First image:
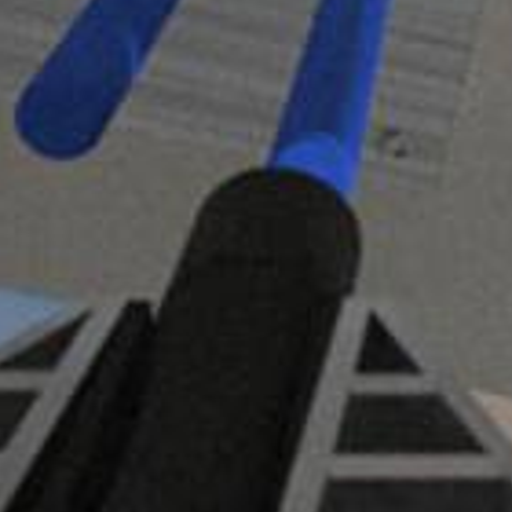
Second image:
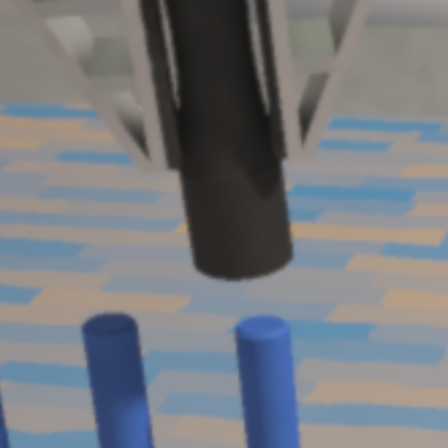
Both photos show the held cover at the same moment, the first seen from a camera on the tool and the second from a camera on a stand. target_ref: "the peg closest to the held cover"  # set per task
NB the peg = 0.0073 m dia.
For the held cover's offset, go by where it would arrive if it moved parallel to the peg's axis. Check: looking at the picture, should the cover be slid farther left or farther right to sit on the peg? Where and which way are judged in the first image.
Farther right

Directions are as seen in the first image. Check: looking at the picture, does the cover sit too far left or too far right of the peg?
Too far left

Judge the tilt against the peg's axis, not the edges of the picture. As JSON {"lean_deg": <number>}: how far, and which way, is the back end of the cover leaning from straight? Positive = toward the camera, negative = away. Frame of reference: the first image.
{"lean_deg": -4}

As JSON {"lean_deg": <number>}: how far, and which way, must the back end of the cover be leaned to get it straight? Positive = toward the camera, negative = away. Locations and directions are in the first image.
{"lean_deg": 4}

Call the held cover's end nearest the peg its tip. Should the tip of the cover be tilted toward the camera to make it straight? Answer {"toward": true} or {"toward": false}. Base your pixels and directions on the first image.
{"toward": false}

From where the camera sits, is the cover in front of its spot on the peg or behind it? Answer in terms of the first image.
behind

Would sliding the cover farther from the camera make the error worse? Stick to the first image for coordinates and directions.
Yes
